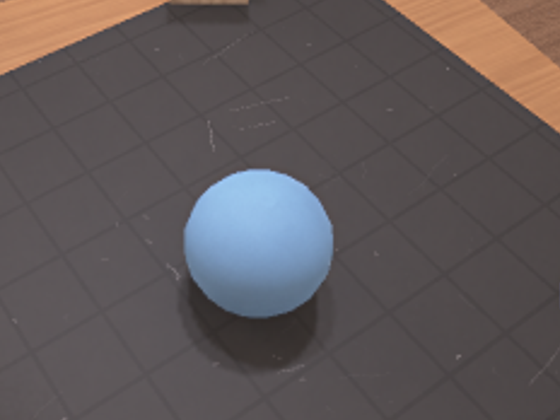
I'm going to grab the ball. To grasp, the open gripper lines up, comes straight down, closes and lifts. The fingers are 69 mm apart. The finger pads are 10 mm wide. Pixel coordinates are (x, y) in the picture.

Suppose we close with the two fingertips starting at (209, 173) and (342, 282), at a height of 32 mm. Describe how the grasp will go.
It's held firmly, and lifts cleanly.
